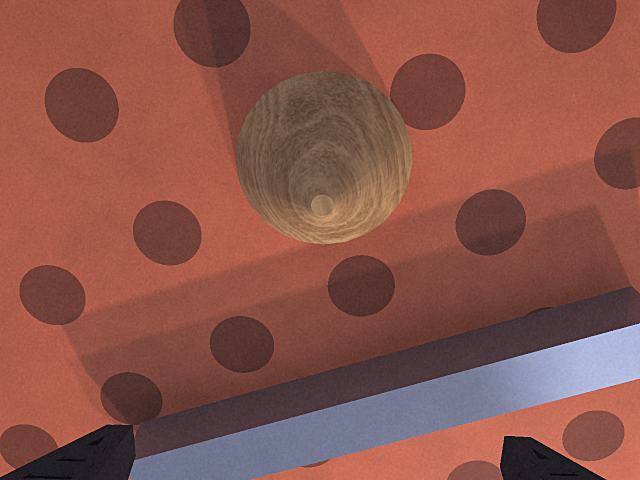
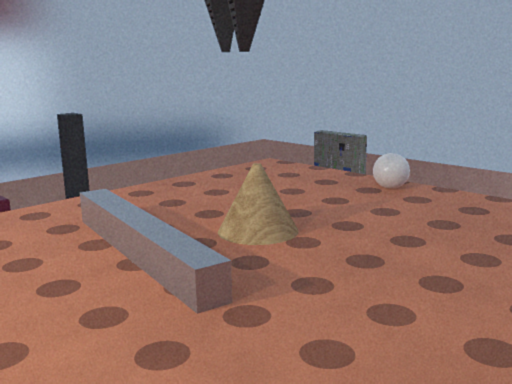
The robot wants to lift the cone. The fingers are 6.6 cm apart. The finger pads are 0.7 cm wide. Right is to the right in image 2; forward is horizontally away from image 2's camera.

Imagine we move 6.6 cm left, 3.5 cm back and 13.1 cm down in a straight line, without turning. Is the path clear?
No.
